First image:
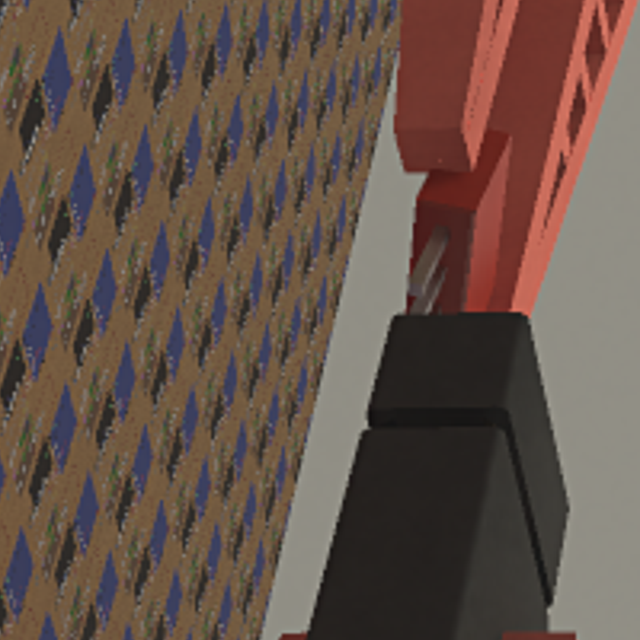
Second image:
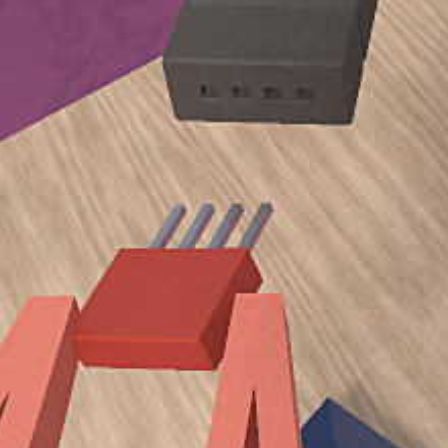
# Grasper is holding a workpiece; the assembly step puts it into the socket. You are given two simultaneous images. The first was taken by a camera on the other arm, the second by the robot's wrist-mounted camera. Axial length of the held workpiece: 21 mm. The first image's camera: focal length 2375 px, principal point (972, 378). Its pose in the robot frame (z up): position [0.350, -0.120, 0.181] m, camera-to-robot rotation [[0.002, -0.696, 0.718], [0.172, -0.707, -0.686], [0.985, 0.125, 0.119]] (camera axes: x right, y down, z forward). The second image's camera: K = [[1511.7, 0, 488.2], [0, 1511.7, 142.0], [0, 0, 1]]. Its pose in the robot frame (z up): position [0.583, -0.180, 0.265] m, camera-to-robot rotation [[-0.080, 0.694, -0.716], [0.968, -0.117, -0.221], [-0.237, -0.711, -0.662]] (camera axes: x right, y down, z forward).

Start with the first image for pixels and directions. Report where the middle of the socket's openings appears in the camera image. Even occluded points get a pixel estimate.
(484, 413)

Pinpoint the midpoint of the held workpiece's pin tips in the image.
(409, 349)

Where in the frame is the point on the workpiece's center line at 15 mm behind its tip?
(457, 245)

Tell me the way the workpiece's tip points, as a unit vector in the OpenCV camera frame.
[-0.05, 0.55, -0.83]

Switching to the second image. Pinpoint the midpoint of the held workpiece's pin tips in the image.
(223, 207)

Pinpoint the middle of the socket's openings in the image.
(257, 94)

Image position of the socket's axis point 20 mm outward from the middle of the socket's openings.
(218, 232)

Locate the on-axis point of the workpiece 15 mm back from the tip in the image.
(164, 309)

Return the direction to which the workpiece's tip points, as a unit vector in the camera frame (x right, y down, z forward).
[0.26, -0.64, 0.72]

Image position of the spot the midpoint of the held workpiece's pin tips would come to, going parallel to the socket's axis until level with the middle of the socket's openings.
(241, 144)

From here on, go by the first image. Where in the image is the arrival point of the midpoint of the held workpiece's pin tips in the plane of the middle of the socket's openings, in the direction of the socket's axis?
(385, 443)

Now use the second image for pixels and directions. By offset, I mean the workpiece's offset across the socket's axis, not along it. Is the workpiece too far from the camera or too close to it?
Too far from the camera, by 8.0 mm.

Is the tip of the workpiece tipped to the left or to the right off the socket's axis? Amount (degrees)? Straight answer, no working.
10.7° right

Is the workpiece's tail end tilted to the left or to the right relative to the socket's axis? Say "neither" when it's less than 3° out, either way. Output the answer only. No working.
Left

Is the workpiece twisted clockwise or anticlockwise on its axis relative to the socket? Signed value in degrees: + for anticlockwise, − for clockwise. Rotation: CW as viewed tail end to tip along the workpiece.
13.3

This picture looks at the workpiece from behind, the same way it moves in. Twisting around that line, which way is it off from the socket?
Counterclockwise.

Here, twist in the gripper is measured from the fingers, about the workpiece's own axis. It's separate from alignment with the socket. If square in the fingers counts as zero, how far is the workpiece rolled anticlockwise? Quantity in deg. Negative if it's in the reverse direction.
12.9

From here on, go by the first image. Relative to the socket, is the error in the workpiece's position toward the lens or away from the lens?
Away from the lens

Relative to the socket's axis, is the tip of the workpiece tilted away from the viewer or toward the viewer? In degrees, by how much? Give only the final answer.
9.0° toward

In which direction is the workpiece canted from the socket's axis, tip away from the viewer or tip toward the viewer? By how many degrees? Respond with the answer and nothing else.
9.0° toward

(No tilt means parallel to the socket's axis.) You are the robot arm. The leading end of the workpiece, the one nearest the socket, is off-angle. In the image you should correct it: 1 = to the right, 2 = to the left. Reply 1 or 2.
1

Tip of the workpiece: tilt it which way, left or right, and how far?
5.9° to the right
